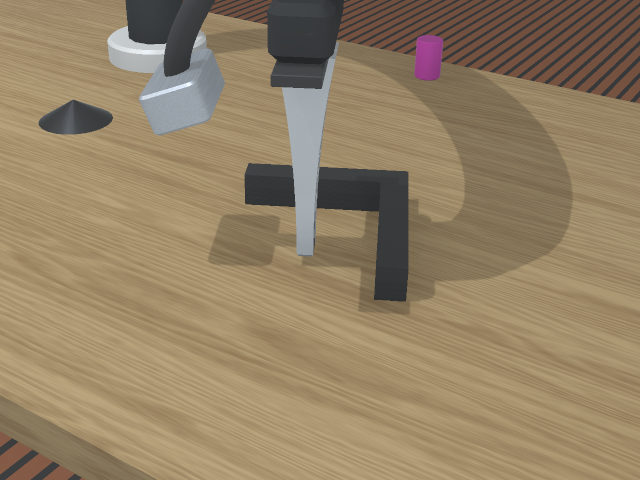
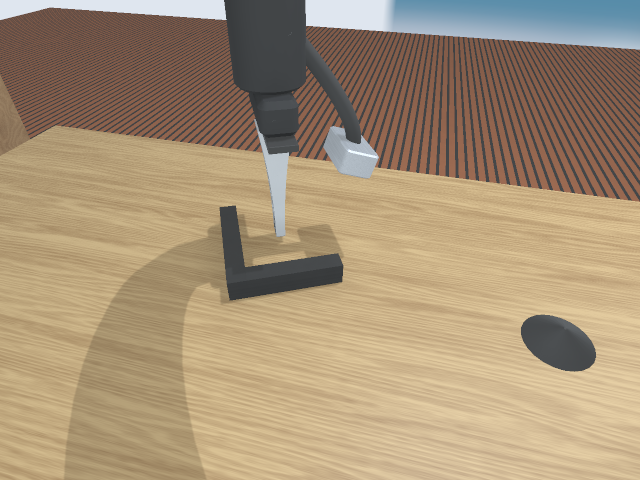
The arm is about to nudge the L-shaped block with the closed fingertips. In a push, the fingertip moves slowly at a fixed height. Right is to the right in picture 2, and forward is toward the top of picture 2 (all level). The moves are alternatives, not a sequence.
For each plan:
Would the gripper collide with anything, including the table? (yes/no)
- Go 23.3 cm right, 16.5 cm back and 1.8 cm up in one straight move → yes
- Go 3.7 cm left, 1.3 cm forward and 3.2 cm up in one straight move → no
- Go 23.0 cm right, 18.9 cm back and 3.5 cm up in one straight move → yes
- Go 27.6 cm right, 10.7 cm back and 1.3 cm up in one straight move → no
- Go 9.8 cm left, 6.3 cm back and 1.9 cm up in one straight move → yes
